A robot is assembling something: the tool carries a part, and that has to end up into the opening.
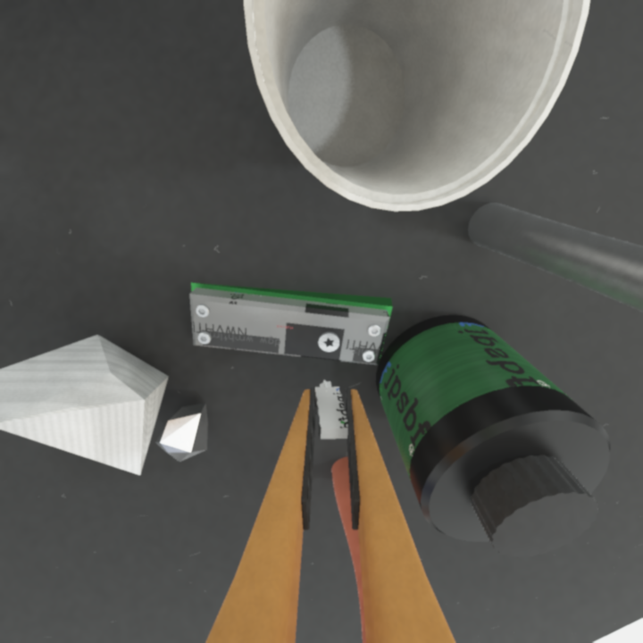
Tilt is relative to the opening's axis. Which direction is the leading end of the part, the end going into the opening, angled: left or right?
left
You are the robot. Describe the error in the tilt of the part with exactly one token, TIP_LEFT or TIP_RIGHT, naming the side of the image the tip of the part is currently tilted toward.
TIP_LEFT
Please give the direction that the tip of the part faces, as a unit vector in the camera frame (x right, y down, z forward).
[-0.12, -0.37, 0.92]
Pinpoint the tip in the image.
[325, 384]
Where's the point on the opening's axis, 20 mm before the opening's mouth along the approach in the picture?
[328, 372]
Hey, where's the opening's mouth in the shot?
[329, 342]
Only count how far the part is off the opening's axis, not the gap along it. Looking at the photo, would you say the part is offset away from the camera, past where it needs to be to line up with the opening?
Yes
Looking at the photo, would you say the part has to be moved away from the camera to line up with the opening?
No
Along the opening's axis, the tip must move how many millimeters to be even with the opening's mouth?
17.0 mm
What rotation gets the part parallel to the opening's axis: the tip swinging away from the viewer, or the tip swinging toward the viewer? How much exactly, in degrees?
5° toward
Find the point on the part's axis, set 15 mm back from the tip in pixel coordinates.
[330, 410]
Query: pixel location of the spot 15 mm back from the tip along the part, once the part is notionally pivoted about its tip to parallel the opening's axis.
[324, 413]
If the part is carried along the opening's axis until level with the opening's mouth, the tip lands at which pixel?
[326, 358]
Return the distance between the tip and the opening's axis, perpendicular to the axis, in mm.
7.5
